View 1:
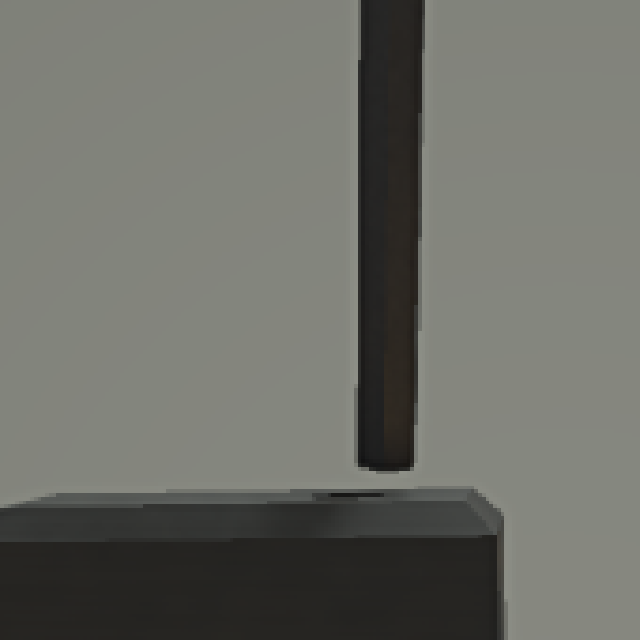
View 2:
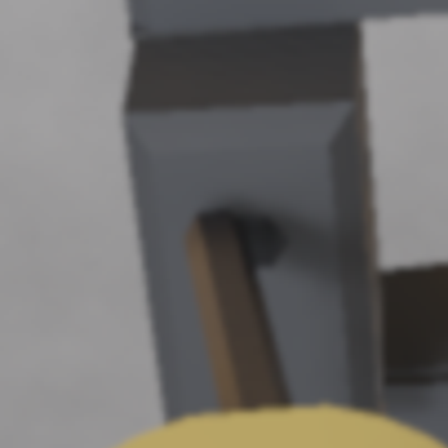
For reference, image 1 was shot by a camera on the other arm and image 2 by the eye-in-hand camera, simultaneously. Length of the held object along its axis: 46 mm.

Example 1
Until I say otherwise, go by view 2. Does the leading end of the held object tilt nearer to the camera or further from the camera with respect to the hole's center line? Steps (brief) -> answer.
Leading end at (214, 231)
10 mm back along its center line: (235, 318)
If it were straight, that would be at (204, 331)
The difference has a component of 12.7 px nearer to the camera
At about 13.22 px/mm, that's 12.7 / 13.22 = 1.0 mm
Its back end leans asin(1.0 / 10) = 6° that way, so its leading end points further from the camera
Final answer: Further
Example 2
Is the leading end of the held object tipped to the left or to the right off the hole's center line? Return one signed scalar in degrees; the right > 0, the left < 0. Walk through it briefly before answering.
Leading end at (214, 231)
10 mm back along its center line: (235, 318)
If it were straight, that would be at (204, 331)
The difference has a component of 29.4 px to the right
At about 16.72 px/mm, that's 29.4 / 16.72 = 1.8 mm
Its back end leans asin(1.8 / 10) = 10° that way, so its leading end points to the left
Final answer: -10
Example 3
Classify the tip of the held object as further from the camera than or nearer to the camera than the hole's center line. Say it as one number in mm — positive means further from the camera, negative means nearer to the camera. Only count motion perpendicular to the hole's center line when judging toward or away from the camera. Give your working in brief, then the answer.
View 2: leading end at (214, 231), hole at (252, 242)
View 1: leading end at (386, 465), hole at (347, 495)
Let g be the gap along the axis, d the offset away from view 2's camera, and s the offset to the right in view 2
s ≈ -2.5 mm
In view 2 it looks -0.5 mm out along the axis: 0.6 g + 0.8 d + 0.01 s = -0.5
In view 1 it looks 1.8 mm out along the axis: 1.0 g + 0.02 d - 0.06 s = 1.8
Solving: g = 1.7 mm, d = -1.9 mm
Final answer: -1.9
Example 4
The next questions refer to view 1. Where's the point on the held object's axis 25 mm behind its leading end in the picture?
(392, 25)
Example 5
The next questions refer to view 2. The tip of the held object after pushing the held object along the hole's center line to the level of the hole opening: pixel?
(215, 216)
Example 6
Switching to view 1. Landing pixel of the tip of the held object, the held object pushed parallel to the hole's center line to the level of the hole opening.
(387, 492)
